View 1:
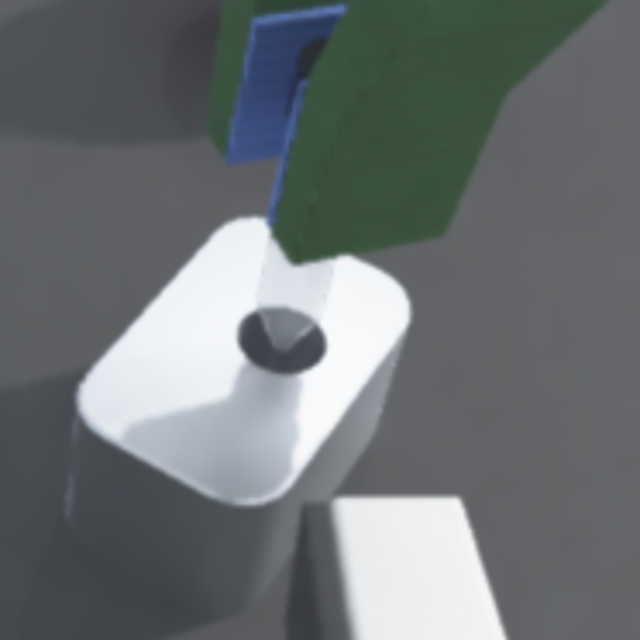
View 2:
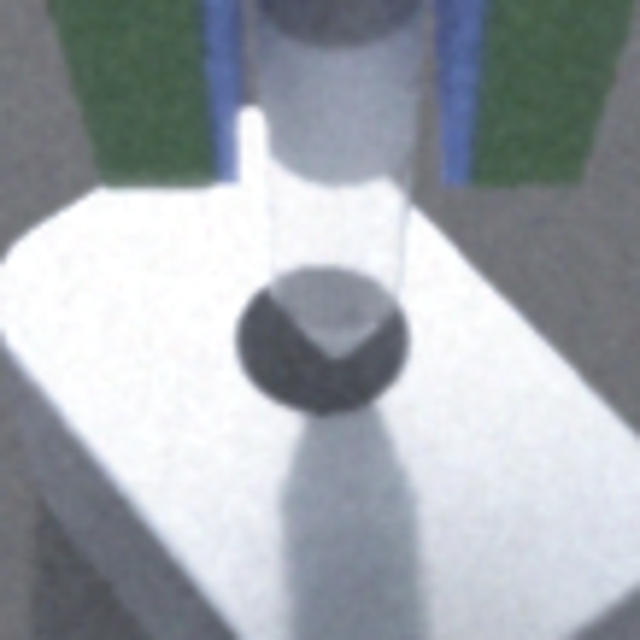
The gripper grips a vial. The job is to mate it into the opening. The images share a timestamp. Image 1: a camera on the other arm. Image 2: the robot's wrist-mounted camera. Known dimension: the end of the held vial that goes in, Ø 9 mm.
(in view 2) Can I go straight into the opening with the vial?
Yes. It's lined up and straight, so slide it straight in.
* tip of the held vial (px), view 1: (281, 344)
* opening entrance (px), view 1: (281, 339)
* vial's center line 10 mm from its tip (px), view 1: (292, 292)
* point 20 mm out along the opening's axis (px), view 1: (306, 231)
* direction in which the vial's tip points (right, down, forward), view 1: [-0.06, 0.71, 0.71]
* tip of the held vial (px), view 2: (337, 343)
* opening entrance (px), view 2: (322, 338)
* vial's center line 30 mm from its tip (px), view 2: (338, 40)
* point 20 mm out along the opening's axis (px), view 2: (320, 151)
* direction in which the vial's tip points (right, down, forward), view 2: [0.01, 0.43, 0.90]
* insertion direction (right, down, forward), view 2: [0.01, 0.44, 0.90]
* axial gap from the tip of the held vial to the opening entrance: 0.2 mm
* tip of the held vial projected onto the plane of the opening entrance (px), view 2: (337, 345)
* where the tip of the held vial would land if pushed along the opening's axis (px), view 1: (280, 345)
